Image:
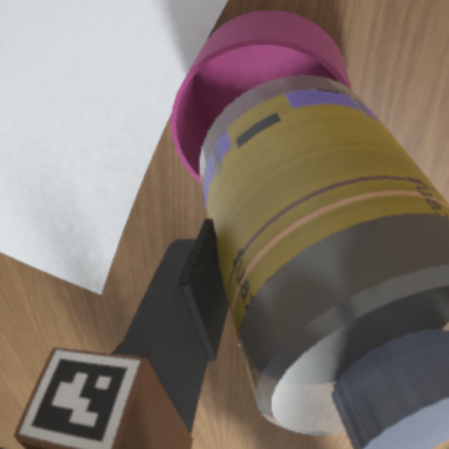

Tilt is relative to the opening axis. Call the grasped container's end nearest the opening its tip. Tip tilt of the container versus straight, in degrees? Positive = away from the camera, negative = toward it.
-1.8°
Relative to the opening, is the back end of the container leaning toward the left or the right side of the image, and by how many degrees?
Toward the right side, 15.5 degrees
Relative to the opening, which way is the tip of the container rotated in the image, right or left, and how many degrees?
Left, 15.5 degrees
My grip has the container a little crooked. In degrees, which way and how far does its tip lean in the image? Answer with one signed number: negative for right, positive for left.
15.5°
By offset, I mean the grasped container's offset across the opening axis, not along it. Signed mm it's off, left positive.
-7.7 mm
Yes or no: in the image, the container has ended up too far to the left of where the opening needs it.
No
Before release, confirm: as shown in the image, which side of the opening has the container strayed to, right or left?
Right
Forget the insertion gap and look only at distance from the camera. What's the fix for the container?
Move it away from the camera.
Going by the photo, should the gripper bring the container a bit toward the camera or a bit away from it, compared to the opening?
A bit away from the camera, 1.7 mm.
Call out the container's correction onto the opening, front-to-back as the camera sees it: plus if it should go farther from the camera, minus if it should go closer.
+1.7 mm
